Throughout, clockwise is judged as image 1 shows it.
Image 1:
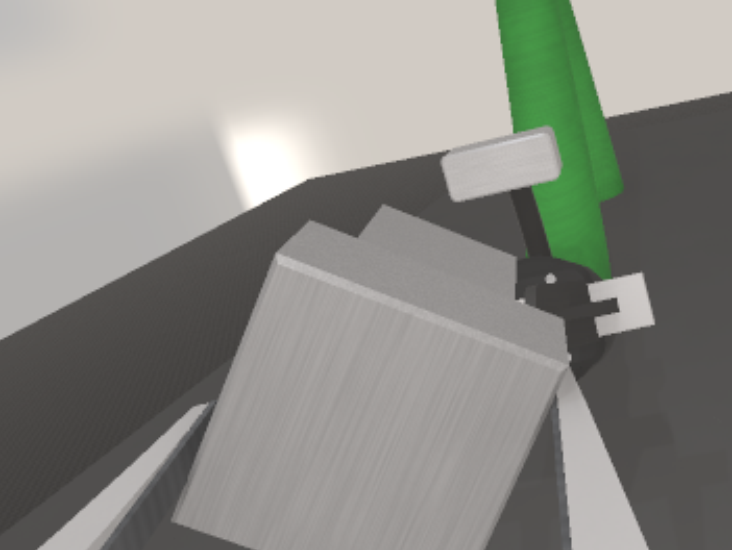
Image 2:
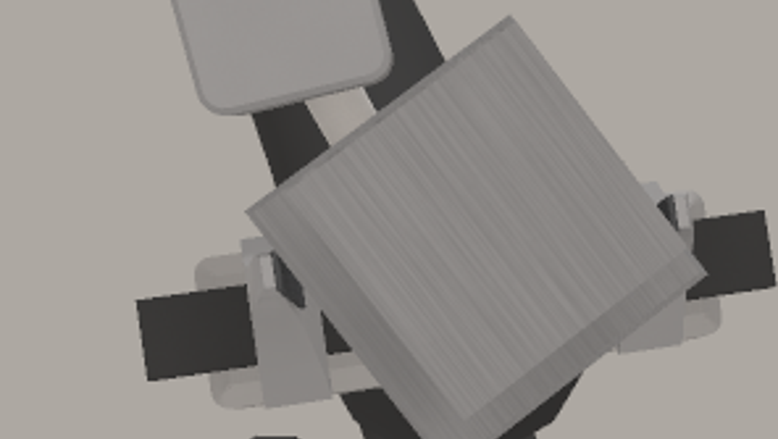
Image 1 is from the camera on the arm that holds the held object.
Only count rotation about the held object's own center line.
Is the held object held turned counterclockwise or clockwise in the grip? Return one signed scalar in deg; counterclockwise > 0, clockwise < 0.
-29
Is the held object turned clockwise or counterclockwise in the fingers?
clockwise
